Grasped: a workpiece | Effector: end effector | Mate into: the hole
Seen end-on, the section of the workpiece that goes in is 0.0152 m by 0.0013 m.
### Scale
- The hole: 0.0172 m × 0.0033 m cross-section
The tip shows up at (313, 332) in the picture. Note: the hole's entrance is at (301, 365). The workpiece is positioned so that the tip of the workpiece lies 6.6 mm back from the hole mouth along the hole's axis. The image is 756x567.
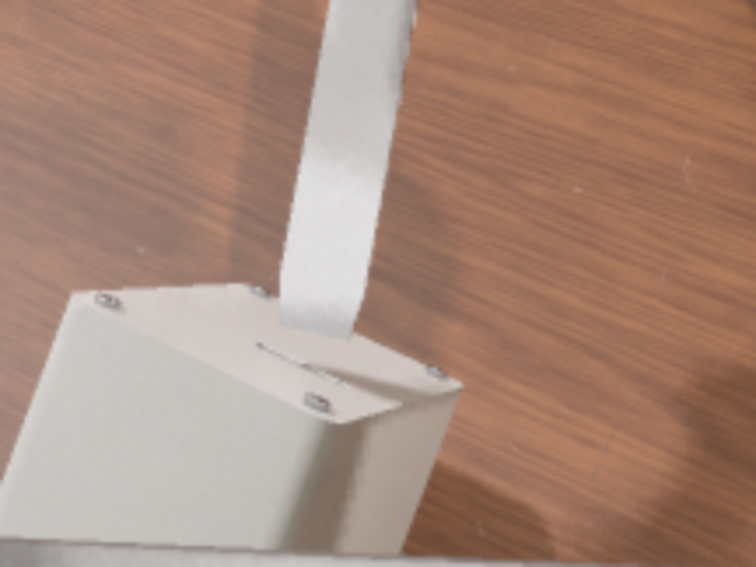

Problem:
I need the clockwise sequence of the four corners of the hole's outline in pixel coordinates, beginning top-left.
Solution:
(254, 345), (261, 344), (348, 385), (342, 387)
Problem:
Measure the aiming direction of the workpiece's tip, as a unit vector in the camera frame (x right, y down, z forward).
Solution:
[-0.18, 0.98, -0.05]
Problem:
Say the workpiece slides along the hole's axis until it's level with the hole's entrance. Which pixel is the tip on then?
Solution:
(300, 369)
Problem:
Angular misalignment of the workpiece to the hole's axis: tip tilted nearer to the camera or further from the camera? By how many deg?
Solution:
Nearer, 3°
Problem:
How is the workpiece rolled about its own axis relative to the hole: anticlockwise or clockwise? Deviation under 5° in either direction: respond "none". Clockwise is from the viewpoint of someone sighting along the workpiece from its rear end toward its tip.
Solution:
none
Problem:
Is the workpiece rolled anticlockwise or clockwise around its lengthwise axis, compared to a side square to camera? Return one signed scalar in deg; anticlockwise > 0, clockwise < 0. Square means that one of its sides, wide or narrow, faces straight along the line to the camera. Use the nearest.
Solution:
-20
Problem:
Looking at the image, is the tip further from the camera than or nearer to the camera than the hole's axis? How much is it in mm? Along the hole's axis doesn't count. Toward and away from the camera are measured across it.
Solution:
Hard to tell from this view: probably between 10 mm nearer and 2 mm further. I'd look again from closer, or from another side.
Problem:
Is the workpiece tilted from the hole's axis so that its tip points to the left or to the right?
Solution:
Right
